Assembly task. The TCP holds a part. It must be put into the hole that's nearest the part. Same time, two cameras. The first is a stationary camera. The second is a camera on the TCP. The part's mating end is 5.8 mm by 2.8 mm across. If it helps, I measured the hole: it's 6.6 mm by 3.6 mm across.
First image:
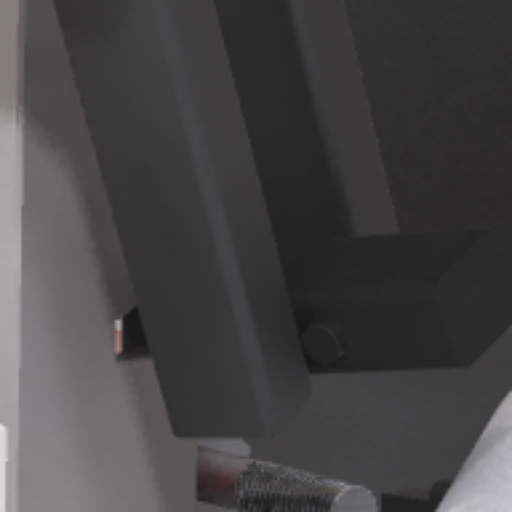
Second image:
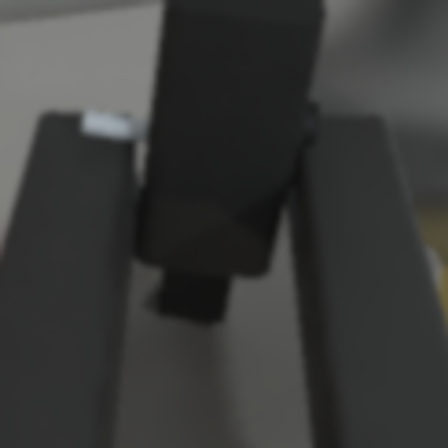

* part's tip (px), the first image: (144, 316)
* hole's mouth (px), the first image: (136, 338)
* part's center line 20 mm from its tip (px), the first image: (345, 304)
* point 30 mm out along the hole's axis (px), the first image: (469, 365)
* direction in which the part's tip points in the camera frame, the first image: [-0.73, -0.01, 0.68]
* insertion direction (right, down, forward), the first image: [-0.83, -0.11, 0.55]
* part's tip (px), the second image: (190, 309)
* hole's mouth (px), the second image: (182, 305)
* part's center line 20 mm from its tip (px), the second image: (222, 131)
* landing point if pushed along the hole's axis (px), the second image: (190, 323)
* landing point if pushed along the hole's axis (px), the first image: (127, 314)
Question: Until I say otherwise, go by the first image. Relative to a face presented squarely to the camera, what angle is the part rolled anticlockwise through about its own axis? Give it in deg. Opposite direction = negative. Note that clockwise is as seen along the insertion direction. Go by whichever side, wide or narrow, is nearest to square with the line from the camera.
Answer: 26
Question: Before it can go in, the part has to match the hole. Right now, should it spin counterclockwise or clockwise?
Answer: clockwise
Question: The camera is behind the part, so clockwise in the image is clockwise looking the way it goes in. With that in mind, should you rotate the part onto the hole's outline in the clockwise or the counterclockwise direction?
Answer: Rotate it in the clockwise direction.
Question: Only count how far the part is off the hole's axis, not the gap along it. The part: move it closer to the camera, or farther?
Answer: Farther
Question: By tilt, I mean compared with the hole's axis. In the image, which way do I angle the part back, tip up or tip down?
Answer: Tip up
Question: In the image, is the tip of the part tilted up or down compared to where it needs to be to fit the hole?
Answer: down
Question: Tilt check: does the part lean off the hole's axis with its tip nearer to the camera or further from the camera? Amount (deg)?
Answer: 9° further
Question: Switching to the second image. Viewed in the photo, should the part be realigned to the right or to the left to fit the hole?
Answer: Left
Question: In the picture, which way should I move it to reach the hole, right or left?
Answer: left
